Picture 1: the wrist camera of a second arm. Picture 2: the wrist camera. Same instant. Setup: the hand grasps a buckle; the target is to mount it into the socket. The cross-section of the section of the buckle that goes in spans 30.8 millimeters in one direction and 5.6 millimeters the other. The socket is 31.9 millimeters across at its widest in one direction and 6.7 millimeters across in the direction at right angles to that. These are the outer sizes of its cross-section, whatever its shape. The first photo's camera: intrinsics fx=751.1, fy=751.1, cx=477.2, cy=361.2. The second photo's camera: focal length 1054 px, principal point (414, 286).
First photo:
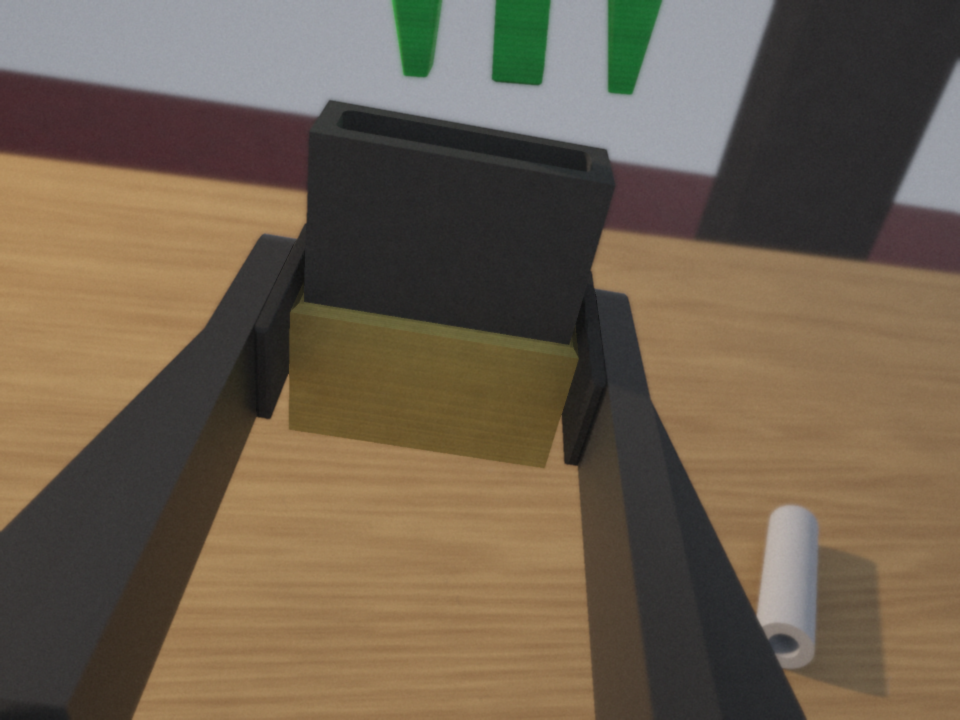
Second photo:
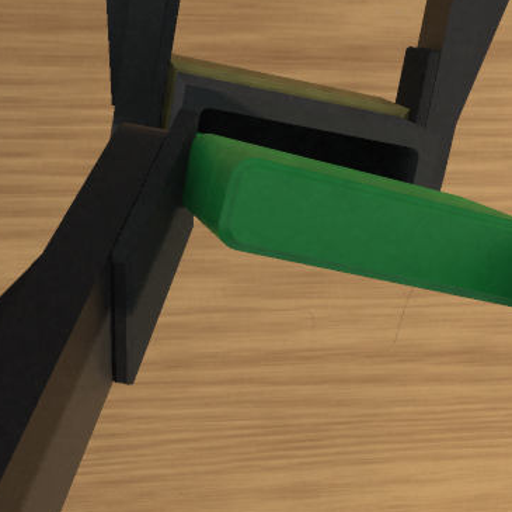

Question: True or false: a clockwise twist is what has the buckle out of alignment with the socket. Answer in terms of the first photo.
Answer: True
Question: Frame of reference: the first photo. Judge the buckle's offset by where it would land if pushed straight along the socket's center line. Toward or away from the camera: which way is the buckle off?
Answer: Away from the camera
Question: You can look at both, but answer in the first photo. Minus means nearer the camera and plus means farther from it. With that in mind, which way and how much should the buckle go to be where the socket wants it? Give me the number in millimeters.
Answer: -3.1 mm
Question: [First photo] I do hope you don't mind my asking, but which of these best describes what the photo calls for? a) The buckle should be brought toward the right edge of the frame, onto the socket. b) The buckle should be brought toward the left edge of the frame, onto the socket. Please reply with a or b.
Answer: b
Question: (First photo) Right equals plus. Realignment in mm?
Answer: -4.9 mm
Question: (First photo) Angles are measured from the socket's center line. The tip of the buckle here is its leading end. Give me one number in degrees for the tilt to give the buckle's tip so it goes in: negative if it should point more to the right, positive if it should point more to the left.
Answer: +7°
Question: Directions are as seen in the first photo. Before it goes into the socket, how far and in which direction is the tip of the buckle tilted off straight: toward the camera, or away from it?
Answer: 3° away from the camera
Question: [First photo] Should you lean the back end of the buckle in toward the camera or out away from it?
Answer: away
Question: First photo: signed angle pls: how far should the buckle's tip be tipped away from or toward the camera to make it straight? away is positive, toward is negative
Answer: -3°
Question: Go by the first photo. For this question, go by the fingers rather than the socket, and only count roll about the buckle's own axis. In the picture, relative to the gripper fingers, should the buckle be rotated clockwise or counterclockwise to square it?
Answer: It should be rotated counterclockwise.
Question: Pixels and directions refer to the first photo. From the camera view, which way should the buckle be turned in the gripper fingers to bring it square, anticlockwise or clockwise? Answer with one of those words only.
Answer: anticlockwise
